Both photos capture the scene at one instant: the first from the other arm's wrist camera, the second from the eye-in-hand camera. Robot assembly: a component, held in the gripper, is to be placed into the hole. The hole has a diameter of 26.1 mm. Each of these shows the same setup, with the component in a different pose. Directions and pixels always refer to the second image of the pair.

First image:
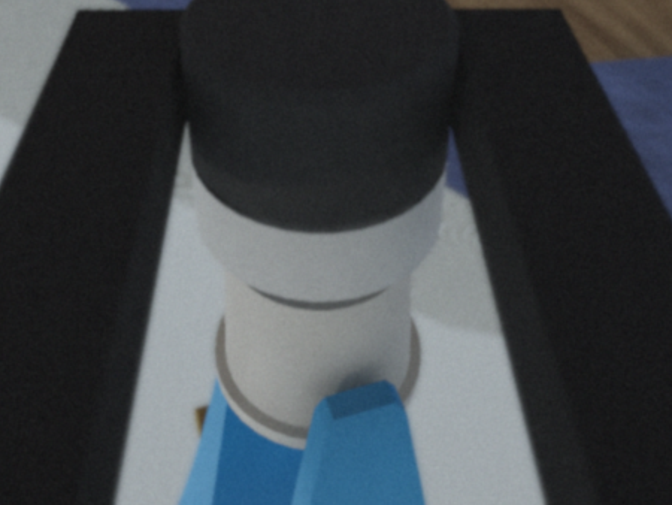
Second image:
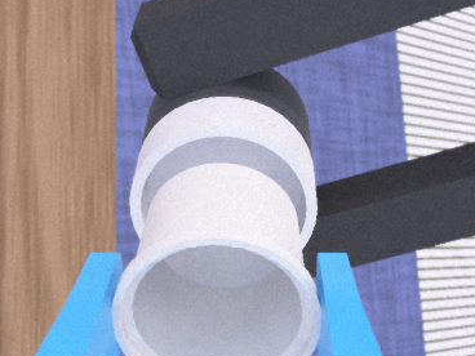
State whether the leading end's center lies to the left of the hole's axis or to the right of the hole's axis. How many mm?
0.0 mm
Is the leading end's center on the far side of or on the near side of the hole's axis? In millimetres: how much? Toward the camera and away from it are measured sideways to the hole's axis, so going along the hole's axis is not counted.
0.0 mm
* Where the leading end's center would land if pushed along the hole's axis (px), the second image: (223, 210)

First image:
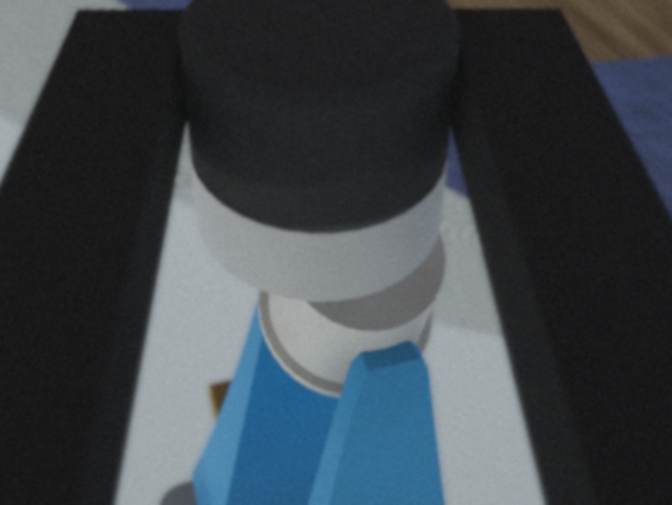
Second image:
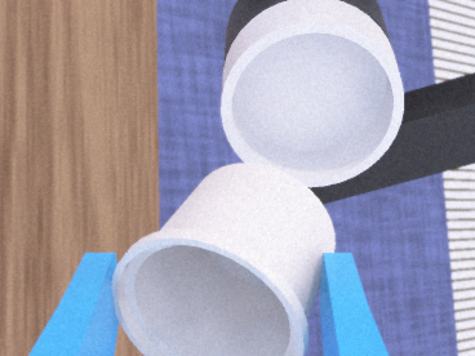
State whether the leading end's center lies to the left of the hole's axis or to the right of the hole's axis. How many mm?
Left, 8.8 mm
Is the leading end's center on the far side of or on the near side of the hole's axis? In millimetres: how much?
Far side, 9.2 mm
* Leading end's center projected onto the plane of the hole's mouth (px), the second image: (261, 162)

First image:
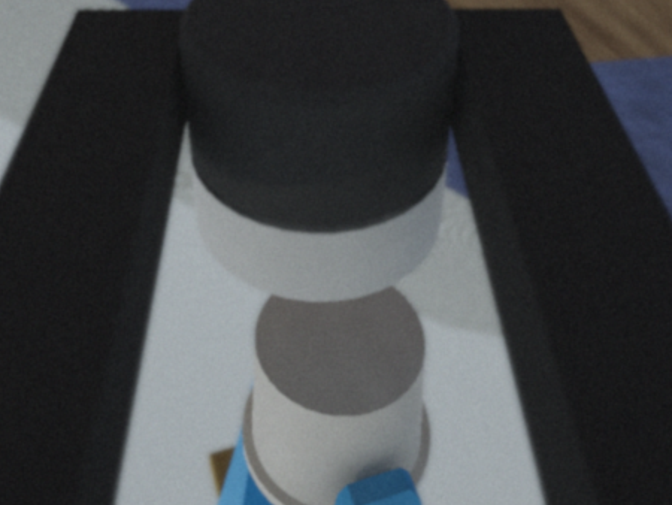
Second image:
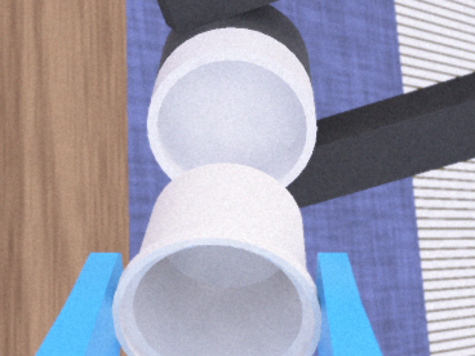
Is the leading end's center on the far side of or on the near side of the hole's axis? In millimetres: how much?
Far side, 3.2 mm
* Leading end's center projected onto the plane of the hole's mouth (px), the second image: (231, 148)

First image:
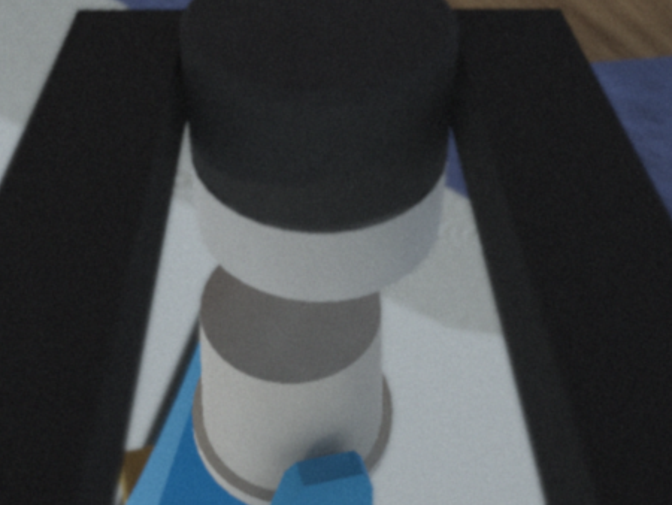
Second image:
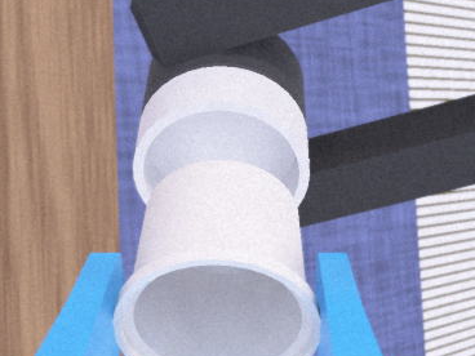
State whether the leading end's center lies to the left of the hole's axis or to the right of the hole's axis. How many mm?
Right, 0.4 mm
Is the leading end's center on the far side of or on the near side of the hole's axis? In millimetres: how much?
Near side, 3.9 mm
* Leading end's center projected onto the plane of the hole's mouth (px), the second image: (225, 157)

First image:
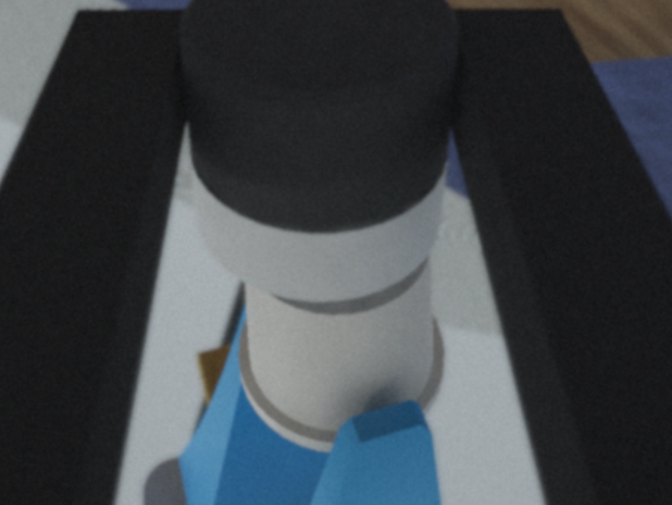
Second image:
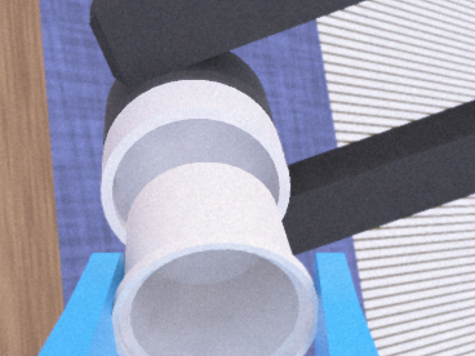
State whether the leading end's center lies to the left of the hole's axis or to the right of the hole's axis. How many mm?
Right, 0.4 mm
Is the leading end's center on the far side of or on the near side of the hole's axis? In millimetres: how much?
Far side, 2.2 mm
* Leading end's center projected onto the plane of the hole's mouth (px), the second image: (201, 206)
